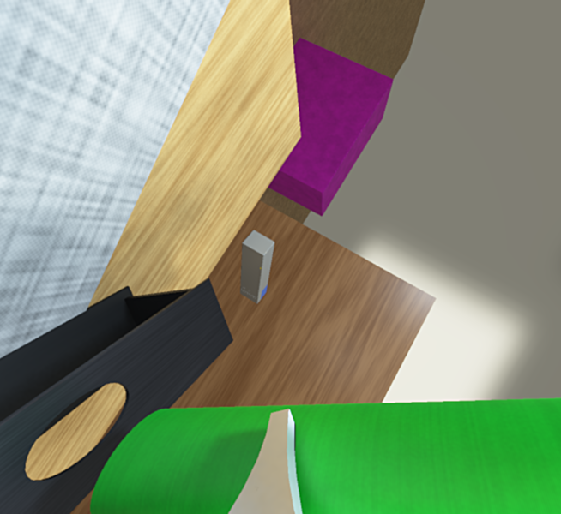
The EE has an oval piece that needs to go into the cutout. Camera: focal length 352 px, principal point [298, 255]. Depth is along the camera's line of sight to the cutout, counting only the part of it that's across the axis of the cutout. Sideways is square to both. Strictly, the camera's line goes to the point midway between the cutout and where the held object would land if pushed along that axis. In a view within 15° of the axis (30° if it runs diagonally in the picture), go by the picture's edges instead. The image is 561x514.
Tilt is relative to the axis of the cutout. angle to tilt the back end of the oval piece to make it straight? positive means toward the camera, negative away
+4°
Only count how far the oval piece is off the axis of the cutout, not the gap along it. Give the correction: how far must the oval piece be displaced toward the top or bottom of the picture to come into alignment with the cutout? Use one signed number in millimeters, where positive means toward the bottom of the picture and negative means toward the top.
-6.2 mm
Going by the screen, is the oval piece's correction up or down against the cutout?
The correction is up on the screen.
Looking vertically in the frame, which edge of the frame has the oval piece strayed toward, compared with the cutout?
The bottom edge
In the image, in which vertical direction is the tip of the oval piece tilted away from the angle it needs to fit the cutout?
Down
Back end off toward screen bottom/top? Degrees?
Toward screen top, 5°
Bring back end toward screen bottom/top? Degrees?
Toward screen bottom, 5°
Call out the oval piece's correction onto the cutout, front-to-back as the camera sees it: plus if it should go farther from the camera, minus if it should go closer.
-5.5 mm
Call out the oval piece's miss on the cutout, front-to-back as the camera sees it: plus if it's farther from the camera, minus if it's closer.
+5.5 mm
